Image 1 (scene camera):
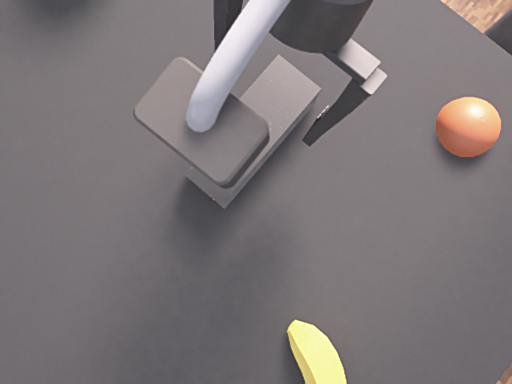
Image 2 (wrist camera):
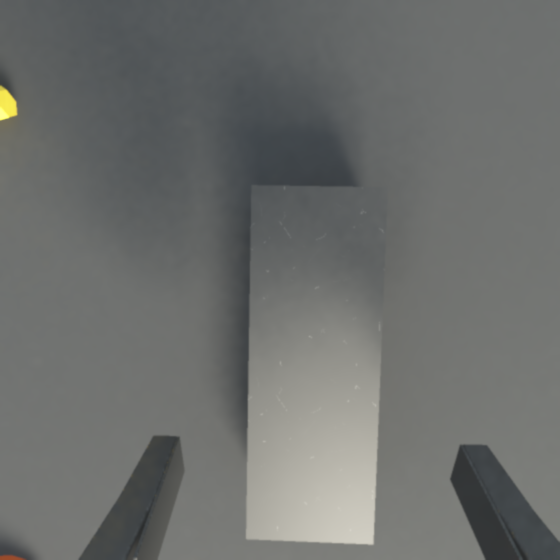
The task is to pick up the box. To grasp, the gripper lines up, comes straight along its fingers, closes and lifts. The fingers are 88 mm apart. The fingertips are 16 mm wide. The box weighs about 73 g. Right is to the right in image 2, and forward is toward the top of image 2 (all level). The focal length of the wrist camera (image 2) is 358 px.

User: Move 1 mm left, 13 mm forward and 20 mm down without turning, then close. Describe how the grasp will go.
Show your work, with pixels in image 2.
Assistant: Open fingertips: (196, 391) and (429, 397)
Their height above the table: 45 mm
Way in: clear.
Between the pads: nothing. They close 1 mm short of it.
Answer: The fingers miss it, and close on air.
